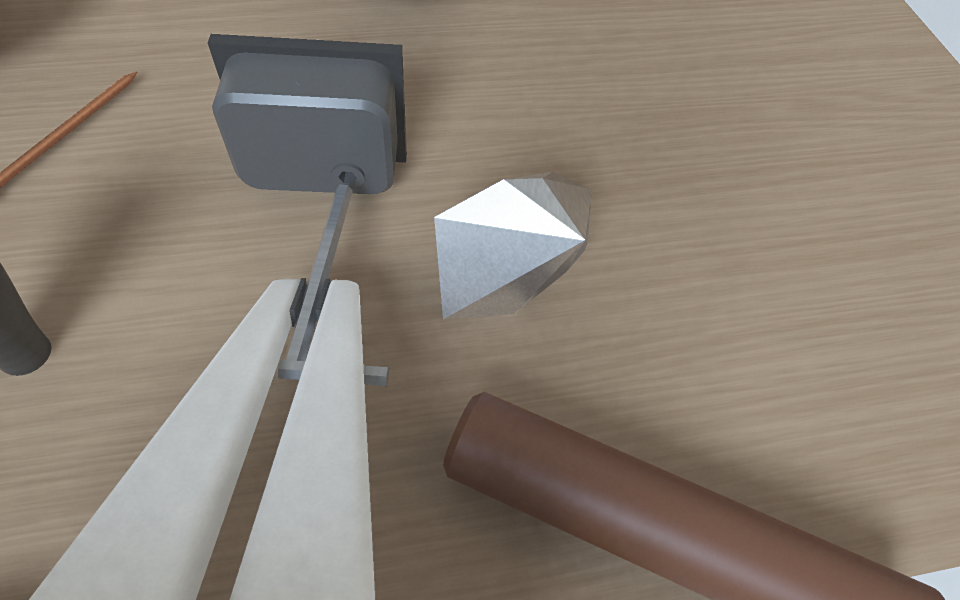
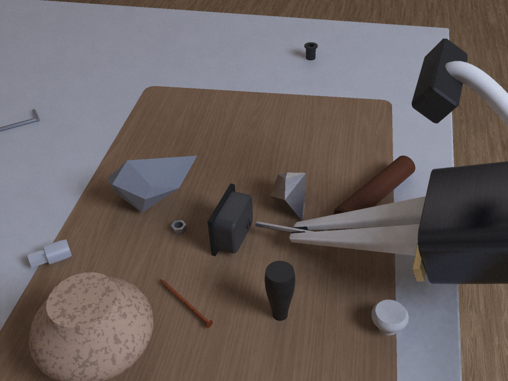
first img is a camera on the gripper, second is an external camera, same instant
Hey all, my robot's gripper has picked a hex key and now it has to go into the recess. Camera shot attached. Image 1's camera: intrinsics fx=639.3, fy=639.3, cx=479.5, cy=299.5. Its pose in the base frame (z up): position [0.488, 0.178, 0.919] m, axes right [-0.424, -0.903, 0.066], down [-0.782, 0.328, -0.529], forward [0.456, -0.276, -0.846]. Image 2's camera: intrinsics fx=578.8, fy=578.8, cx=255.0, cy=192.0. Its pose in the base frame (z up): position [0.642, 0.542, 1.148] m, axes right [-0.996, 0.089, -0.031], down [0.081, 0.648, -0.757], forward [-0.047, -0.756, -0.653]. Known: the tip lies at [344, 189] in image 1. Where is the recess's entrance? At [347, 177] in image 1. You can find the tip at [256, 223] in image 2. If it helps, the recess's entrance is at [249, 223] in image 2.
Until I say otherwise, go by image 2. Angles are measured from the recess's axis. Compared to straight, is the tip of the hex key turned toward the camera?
No
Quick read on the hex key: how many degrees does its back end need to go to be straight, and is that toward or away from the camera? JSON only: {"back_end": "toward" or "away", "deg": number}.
{"back_end": "away", "deg": 8}
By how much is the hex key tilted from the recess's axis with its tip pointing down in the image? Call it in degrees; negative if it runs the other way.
3
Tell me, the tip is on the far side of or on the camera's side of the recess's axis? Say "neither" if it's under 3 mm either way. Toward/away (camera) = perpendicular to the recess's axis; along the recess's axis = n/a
neither
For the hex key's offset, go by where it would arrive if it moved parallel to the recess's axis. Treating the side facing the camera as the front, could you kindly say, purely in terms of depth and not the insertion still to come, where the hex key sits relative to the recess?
In front of it
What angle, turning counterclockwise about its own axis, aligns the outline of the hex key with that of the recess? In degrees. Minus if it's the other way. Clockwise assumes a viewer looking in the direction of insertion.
-2
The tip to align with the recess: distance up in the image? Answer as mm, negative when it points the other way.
-1.2
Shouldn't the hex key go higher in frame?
No
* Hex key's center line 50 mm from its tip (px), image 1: [305, 321]
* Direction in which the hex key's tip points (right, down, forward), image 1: [0.06, -0.77, 0.64]
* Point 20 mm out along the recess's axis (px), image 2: [269, 228]
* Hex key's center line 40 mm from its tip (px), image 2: [296, 231]
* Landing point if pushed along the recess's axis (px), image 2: [249, 222]
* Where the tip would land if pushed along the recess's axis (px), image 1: [347, 173]
